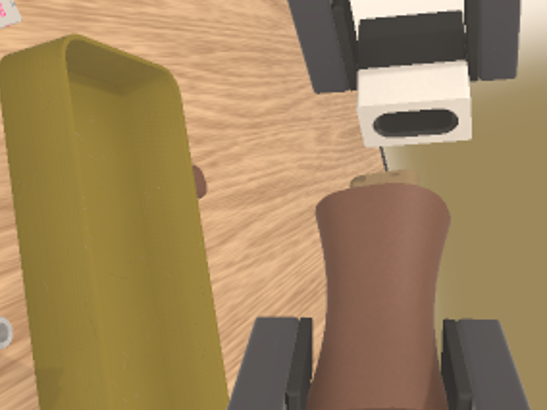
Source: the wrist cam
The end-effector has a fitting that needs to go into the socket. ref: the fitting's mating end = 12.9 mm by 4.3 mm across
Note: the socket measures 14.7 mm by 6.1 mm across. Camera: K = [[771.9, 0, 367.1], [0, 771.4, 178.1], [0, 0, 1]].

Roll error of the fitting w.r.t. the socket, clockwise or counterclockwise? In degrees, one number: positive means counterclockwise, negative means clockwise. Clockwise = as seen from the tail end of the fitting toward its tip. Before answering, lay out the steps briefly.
Across its tip, its midline runs from [352, 183] to [416, 173]
Matched to the socket, that would run from [351, 180] to [417, 176]
So it's rolled about 10° counterclockwise
Answer: 10
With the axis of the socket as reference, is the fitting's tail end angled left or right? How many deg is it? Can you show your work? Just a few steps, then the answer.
Tip at [384, 178]
30 mm back along its center line: [379, 333]
If it were straight, that would be at [384, 330]
The difference has a component of 4.7 px left
At about 6.24 px/mm, that's 4.7 / 6.24 = 0.8 mm
Its tail end leans asin(0.8 / 30) = 2° that way, so its tip points right
Answer: left, 2°
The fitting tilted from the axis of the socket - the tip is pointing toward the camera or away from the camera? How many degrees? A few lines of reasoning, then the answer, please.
If it were straight, the fitting would be seen about 54° from end-on
It's seen about 56° from end-on
Its tail end leans 56 - 54 = 2° away from the camera, so its tip points toward the camera
Answer: toward, 2°
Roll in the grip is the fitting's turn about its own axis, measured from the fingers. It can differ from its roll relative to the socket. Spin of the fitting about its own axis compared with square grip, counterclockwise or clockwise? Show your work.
Across its tip, its midline runs from [352, 183] to [416, 173]
Square in the fingers, that would run from [351, 177] to [417, 179]
So it's rolled about 18° counterclockwise
Answer: counterclockwise
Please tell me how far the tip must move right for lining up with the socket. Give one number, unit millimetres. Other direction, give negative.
6.0
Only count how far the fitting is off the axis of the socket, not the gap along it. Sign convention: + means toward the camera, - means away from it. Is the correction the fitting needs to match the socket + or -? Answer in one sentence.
The correction is +.
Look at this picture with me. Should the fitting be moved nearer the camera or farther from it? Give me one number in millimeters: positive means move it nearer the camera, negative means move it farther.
+2.2 mm
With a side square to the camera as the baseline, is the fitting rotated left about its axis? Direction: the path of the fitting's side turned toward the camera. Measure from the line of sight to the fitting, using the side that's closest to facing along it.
yes
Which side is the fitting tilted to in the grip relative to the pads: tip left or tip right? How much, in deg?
right, 1°
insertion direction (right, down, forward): [0.01, -0.81, 0.59]
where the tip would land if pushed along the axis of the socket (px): [384, 131]
